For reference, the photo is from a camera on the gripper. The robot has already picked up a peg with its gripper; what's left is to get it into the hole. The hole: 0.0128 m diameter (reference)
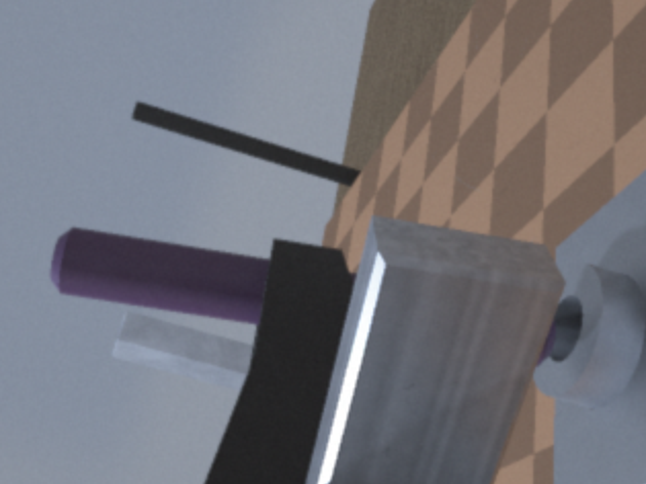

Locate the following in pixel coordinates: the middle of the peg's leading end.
(546, 337)
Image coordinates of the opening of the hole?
(564, 328)
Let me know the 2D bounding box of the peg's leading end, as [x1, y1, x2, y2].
[538, 315, 555, 359]
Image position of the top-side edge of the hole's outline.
(573, 295)
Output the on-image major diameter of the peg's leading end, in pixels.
44 px
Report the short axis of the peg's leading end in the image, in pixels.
16 px
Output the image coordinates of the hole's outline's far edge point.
(549, 324)
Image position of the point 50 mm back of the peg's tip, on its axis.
(271, 293)
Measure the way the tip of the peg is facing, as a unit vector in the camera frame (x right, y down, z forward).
[0.98, 0.17, 0.08]
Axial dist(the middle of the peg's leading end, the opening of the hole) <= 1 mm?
No
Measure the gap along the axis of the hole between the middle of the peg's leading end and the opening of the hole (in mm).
5.1 mm
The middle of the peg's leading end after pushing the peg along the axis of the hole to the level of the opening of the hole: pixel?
(572, 345)
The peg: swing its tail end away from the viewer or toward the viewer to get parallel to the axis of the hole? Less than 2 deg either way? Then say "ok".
Toward
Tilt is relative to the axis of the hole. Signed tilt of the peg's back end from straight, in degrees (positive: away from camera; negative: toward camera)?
+4.5°
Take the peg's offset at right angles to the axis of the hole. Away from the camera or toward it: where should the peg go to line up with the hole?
Away from it
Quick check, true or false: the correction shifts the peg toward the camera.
False
